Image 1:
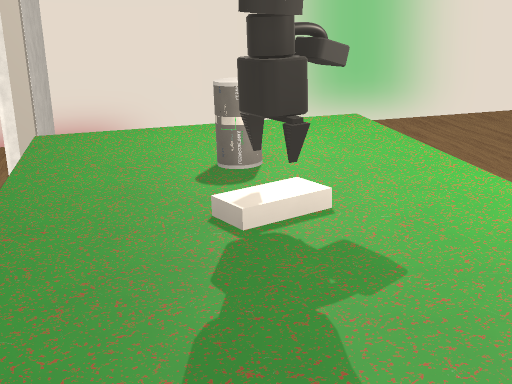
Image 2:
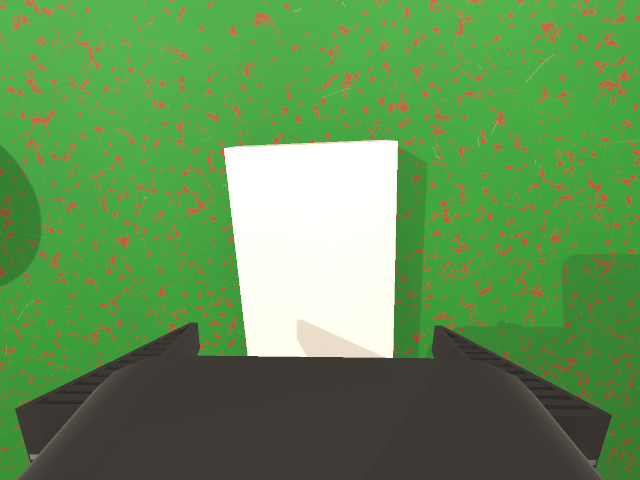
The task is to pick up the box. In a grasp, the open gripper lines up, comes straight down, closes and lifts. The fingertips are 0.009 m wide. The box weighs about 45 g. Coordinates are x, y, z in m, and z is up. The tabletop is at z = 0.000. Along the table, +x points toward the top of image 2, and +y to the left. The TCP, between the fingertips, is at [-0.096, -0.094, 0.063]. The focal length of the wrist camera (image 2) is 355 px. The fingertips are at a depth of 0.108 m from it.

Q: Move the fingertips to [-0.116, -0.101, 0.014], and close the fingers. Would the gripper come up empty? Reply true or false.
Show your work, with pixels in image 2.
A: Open fingertips: [254, 313] and [410, 315]
Their height above the table: 0.014 m
Way in: a finger hits the box at [250, 333].
Answer: true

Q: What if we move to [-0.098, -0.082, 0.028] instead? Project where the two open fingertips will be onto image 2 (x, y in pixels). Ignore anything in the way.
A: [198, 291] and [376, 294]

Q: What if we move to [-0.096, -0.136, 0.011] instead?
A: [333, 270] and [492, 273]

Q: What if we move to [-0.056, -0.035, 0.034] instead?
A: [47, 187] and [251, 191]

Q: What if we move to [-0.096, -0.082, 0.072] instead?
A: [148, 353] and [403, 356]

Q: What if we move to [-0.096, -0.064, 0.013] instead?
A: [168, 272] and [329, 274]

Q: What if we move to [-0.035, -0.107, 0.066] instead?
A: [227, 123] and [516, 127]

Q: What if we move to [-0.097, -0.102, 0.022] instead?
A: [252, 282] and [423, 284]
